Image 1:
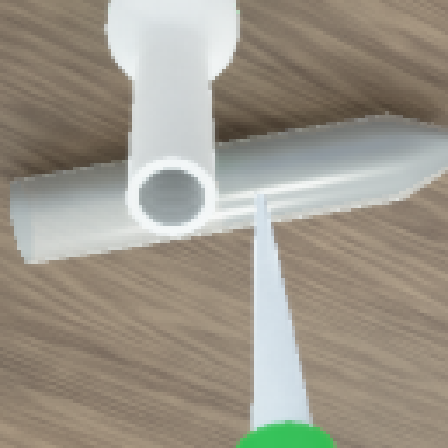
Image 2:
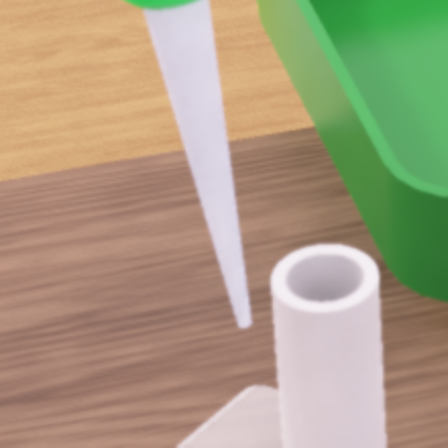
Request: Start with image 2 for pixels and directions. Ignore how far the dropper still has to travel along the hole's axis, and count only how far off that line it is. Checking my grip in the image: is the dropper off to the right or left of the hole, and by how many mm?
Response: Left, 11.2 mm

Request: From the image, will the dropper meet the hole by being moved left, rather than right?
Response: No

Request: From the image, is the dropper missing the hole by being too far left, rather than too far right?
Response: Yes

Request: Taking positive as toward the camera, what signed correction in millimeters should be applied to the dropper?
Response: -8.8 mm

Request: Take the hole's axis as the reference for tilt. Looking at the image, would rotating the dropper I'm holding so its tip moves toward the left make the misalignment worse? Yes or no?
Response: No

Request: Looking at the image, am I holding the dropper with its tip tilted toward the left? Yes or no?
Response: No

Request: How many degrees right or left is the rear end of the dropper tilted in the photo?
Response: 7° left.

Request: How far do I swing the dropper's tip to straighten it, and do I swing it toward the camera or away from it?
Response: 8°, away from the camera

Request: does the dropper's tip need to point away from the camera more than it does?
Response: yes

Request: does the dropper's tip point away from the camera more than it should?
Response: no
